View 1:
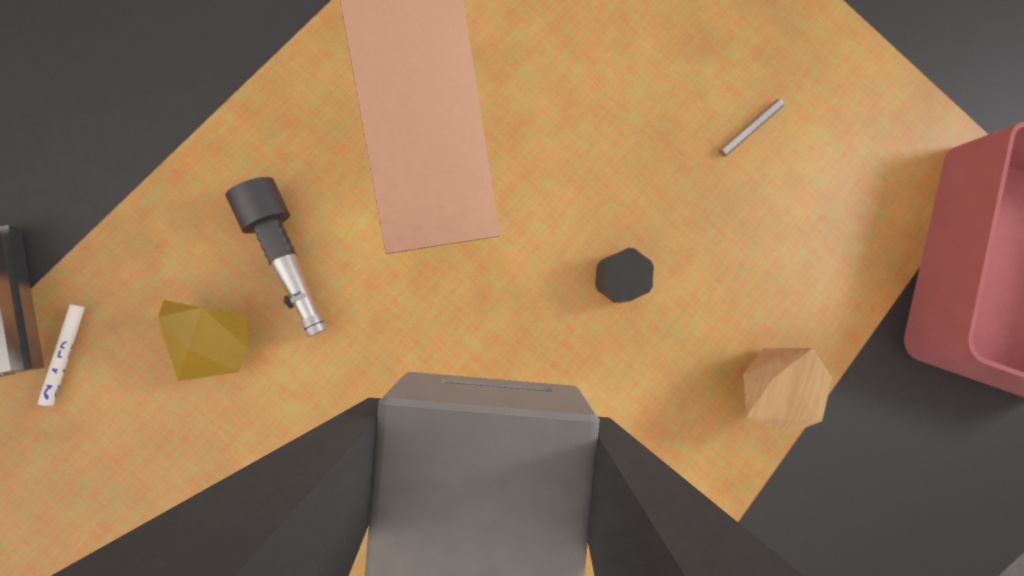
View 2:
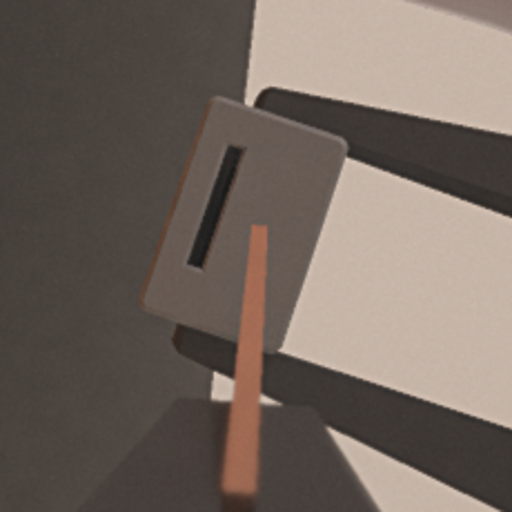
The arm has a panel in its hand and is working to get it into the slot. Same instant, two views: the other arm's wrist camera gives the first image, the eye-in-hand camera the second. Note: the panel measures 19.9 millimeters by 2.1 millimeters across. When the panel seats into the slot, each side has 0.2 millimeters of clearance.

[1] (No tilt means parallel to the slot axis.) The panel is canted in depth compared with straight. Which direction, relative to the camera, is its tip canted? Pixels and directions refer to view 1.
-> Away from the camera

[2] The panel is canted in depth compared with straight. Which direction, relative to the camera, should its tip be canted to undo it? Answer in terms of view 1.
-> Toward the camera

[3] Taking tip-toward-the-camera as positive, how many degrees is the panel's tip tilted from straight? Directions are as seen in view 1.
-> -3 degrees

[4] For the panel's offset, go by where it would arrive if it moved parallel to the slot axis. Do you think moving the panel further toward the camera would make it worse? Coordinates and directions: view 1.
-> Yes

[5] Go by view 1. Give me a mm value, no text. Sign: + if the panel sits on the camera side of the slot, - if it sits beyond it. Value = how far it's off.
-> 10.0

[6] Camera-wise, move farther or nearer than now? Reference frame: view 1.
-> Farther

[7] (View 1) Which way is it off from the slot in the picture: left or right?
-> Left

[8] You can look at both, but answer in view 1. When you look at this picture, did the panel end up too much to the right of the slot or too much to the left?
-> left

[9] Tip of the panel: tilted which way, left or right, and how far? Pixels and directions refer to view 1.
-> 14° to the right

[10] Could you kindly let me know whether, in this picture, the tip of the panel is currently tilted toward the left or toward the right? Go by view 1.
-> The tip is tilted toward the right.
